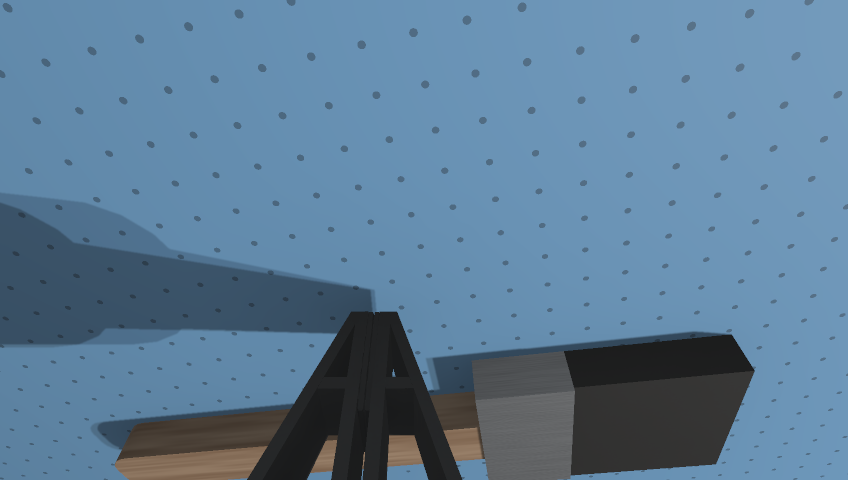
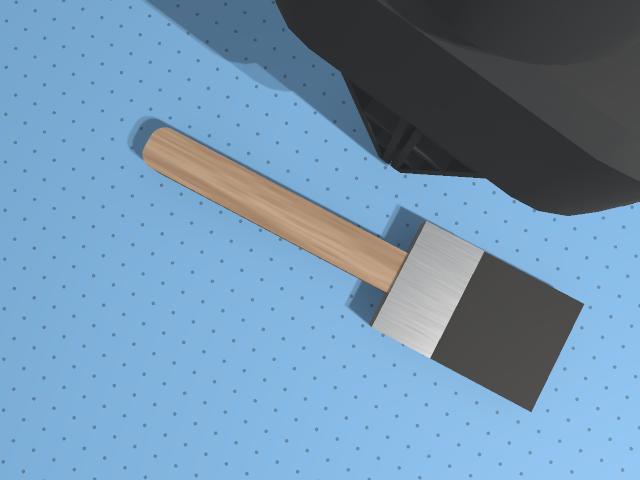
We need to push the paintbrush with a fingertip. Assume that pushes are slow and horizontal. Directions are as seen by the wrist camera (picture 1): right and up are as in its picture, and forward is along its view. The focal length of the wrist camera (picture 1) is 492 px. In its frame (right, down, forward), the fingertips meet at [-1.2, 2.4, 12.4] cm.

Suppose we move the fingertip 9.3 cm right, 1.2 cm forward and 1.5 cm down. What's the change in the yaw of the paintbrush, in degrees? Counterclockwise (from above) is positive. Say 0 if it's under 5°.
-9

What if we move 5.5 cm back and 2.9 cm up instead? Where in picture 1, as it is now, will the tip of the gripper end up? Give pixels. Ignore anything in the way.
[338, 198]

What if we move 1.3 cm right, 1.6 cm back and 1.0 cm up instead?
[426, 301]
